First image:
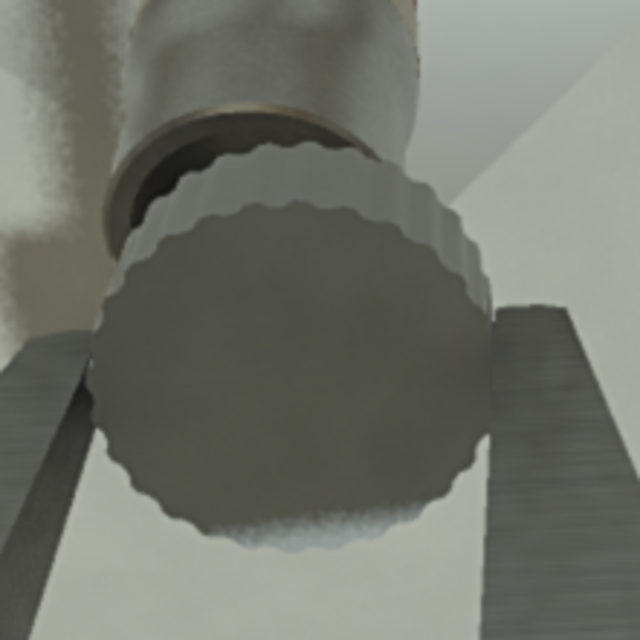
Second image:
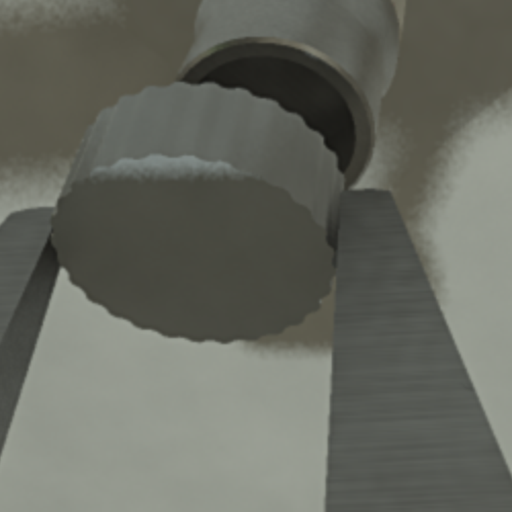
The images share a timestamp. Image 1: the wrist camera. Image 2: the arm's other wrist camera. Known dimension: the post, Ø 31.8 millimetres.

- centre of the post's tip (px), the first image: (256, 233)
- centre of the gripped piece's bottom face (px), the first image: (305, 314)
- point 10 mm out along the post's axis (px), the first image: (250, 292)
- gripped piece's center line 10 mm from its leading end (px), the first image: (298, 367)
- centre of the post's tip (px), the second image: (269, 132)
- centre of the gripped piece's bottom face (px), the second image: (212, 183)
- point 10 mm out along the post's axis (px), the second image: (257, 170)
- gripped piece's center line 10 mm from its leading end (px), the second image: (198, 238)
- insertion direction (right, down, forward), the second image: [0.06, -0.49, 0.87]
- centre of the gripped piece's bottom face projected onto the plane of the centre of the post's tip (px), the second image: (232, 130)
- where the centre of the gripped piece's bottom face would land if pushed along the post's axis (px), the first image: (310, 231)
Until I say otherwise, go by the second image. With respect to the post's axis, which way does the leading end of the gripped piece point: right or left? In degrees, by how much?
4 degrees left
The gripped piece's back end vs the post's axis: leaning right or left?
right
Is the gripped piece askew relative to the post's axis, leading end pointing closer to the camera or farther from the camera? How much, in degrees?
10 degrees closer
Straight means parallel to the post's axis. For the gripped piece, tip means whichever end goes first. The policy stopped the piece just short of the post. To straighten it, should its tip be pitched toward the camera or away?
Its tip should be pitched away from the camera.
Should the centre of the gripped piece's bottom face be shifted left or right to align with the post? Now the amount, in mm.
5 mm right
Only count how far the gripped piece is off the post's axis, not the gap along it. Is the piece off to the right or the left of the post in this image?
The left
